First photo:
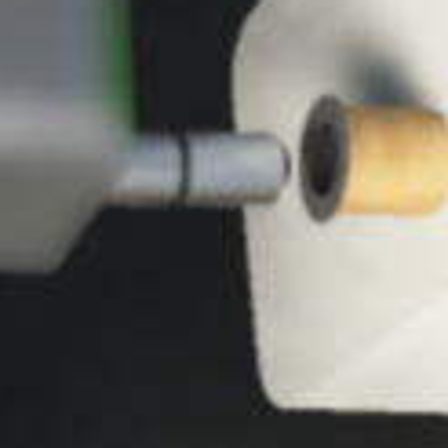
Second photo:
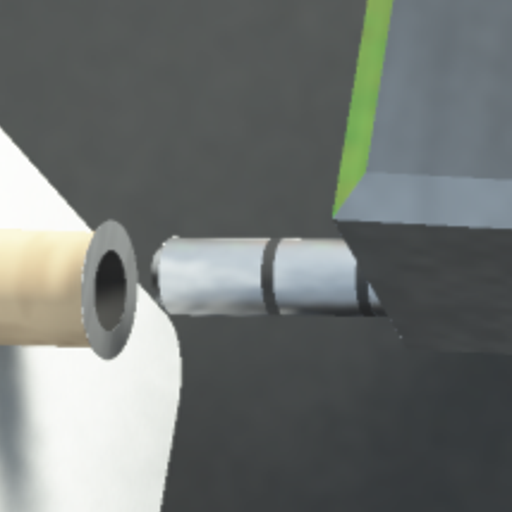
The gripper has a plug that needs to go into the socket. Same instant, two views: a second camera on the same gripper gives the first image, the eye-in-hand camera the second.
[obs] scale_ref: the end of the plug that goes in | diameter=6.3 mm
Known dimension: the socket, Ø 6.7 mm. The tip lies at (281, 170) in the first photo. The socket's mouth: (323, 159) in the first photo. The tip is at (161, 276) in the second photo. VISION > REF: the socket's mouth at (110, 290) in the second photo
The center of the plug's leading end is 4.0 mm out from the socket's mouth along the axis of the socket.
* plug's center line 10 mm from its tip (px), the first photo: (168, 168)
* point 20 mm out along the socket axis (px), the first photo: (98, 150)
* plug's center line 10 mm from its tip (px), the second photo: (284, 277)
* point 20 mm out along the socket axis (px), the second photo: (357, 299)
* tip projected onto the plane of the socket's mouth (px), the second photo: (111, 274)
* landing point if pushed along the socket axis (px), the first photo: (326, 171)
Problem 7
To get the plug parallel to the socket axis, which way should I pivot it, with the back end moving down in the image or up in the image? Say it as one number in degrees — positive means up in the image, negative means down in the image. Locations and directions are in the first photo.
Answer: 1.5
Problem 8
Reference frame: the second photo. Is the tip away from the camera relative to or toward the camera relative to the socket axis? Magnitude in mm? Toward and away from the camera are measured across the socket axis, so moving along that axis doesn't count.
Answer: 0 mm
